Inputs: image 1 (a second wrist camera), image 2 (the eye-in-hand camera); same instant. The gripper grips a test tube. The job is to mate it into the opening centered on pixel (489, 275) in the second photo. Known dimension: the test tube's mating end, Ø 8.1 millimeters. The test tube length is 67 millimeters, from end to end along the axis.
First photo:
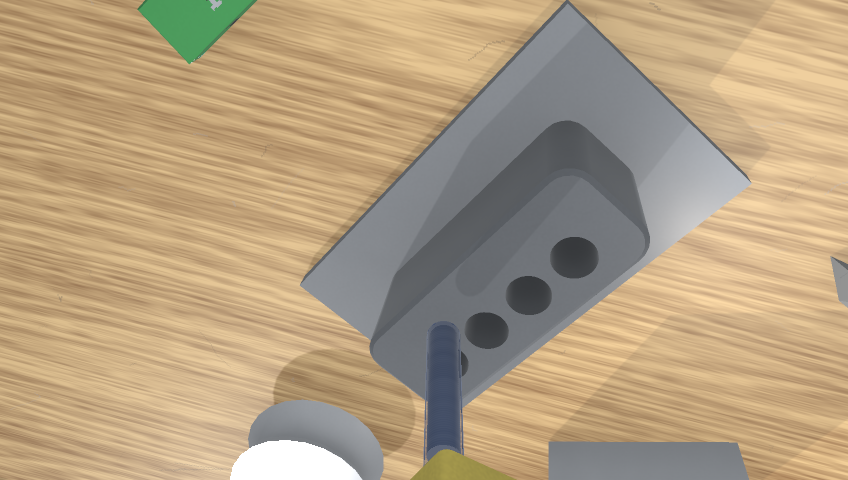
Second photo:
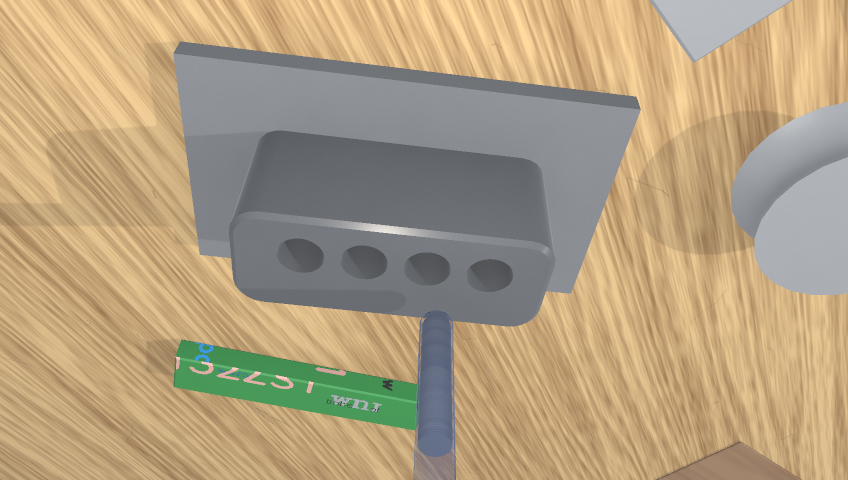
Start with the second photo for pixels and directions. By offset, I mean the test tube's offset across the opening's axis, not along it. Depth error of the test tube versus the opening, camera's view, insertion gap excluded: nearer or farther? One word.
farther
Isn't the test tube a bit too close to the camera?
No
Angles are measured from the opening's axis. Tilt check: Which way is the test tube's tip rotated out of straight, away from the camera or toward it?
The tip is rotated 8.9° away from the camera.
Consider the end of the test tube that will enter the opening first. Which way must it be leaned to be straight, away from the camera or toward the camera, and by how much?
Toward the camera, 8.9°
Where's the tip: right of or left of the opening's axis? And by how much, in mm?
Left, 12.8 mm
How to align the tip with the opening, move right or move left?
Right
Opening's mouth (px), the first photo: [447, 363]
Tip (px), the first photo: [443, 332]
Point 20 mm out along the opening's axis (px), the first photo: [437, 415]
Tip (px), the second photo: [436, 322]
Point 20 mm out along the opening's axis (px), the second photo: [492, 341]
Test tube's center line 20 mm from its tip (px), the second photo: [435, 382]
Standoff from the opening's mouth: 7.4 mm
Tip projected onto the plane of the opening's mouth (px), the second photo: [436, 299]
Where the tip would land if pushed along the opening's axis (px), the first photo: [447, 315]
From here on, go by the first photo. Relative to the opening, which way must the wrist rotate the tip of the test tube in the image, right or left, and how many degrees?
Right, 7.9 degrees
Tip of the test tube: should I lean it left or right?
Right.
